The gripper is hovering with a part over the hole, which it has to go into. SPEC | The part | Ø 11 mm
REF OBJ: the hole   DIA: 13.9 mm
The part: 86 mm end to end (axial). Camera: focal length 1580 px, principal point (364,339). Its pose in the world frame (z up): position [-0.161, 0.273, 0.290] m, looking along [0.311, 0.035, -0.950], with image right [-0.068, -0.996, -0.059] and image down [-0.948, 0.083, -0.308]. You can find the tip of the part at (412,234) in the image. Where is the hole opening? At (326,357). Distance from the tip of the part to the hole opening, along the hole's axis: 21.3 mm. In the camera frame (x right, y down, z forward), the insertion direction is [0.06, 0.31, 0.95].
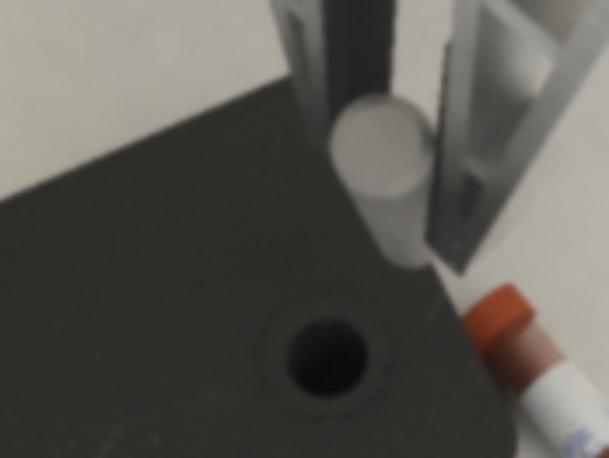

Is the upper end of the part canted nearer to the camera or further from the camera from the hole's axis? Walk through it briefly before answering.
If it were straight, the part would be seen about 22° from end-on
It's seen about 7° from end-on
Its upper end leans 22 - 7 = 15° nearer to the camera, so its leading end points further from the camera
Final answer: nearer
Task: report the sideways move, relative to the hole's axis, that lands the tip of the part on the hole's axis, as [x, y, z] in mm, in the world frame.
[-12.5, 16.1, 0.0]
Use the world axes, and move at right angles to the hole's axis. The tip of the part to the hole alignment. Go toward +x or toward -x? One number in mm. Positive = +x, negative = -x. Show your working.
Move to the right ≈ -17.1 mm, along [0.09, -1.00, 0.00]
Move further from the camera ≈ -11.0 mm, along [1.00, 0.09, 0.00]
x: -17.1 × 0.09 + -11.0 × 1.0 = -12.5 mm
Final answer: -12.5
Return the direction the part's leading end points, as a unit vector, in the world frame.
[0.27, -0.03, -0.96]
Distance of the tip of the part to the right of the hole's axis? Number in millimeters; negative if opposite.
17.1
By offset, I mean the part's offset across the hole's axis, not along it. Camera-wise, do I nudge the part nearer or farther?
nearer
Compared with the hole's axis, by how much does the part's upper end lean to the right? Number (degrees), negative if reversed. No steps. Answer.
-3
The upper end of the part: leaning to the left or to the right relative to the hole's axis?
left
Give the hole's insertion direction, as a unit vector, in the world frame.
[0.00, 0.00, -1.00]
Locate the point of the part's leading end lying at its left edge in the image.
(387,238)
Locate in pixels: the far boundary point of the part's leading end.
(407,209)
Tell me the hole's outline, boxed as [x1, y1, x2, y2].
[285, 318, 367, 396]
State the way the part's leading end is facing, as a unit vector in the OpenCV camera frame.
[0.07, 0.04, 1.00]
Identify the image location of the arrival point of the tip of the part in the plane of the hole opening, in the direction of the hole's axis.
(415,280)
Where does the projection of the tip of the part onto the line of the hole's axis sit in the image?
(315,316)
